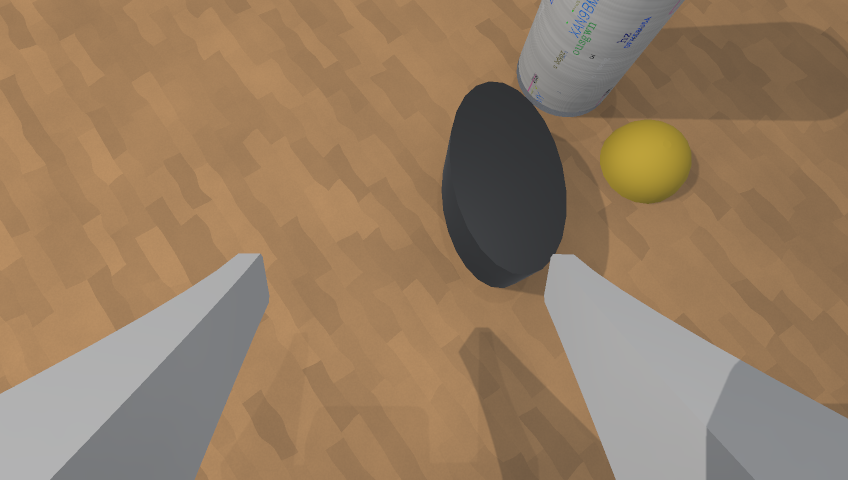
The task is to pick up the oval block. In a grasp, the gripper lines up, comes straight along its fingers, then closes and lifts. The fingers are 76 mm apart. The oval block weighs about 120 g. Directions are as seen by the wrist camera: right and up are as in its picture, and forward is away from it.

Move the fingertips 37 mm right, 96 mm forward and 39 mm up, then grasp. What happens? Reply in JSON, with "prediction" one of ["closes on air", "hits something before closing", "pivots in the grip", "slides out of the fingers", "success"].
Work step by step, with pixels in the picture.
Open fingertips: (413, 181) and (564, 182)
Their height above the table: 10 mm
Way in: clear.
The fingers overlap it by 50 mm from their tips.
Width at the pads: 47 mm
Once gripped, the pads press on it head-on.
Weight: about 120 g
Center of mass: (496, 190)
The pads can hold that.
Answer: {"prediction": "success"}

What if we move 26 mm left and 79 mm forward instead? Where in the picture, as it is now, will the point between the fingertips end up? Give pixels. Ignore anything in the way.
(358, 261)

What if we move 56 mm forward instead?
(413, 264)

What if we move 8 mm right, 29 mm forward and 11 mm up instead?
(434, 235)

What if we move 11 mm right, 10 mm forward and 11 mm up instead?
(446, 237)

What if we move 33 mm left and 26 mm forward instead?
(312, 269)

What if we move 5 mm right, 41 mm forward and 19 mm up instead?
(426, 213)

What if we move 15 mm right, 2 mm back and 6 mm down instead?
(462, 301)
